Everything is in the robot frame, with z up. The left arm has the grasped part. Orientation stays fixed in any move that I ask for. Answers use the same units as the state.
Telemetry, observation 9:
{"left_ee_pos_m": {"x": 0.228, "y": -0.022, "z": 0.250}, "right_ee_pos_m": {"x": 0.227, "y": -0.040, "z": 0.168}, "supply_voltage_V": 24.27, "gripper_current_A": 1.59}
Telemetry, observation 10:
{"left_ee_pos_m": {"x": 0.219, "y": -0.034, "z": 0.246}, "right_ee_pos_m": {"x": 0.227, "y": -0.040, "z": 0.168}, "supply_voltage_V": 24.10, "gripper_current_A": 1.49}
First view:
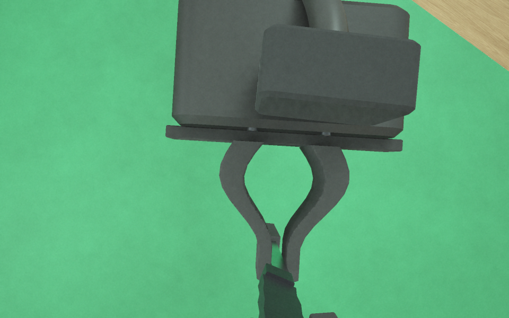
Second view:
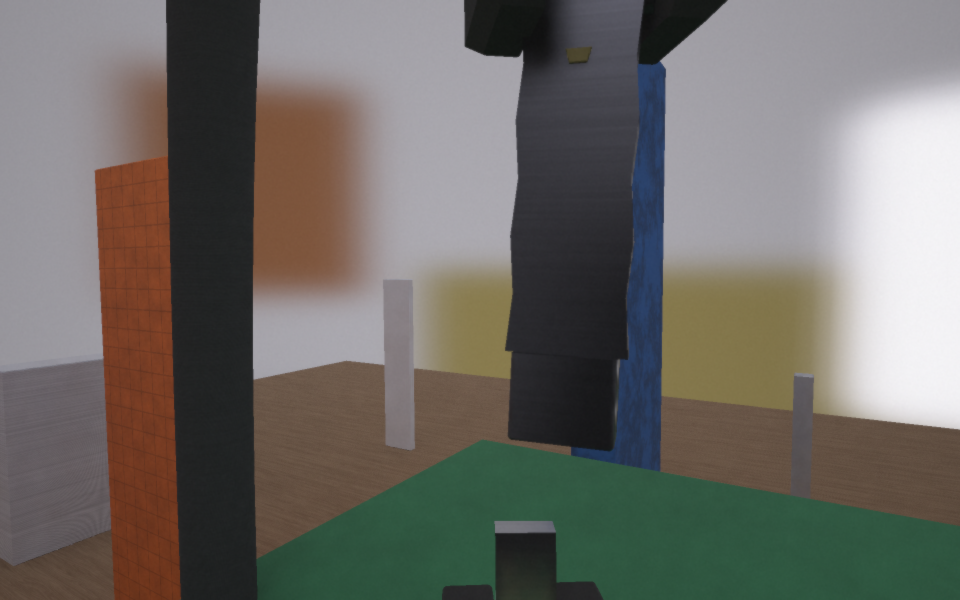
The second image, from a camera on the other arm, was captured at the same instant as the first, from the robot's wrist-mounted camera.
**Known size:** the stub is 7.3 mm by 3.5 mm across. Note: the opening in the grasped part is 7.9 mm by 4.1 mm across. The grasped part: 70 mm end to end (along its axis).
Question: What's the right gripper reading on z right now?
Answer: 0.168

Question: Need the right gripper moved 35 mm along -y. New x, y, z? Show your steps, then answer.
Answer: Now at {"x": 0.227, "y": -0.040, "z": 0.168}
Move by {"x": 0.000, "y": -0.035, "z": 0.000}
x: 0.227 + 0.000 = 0.227
y: -0.040 - 0.035 = -0.075
z: 0.168 + 0.000 = 0.168
Answer: {"x": 0.227, "y": -0.075, "z": 0.168}
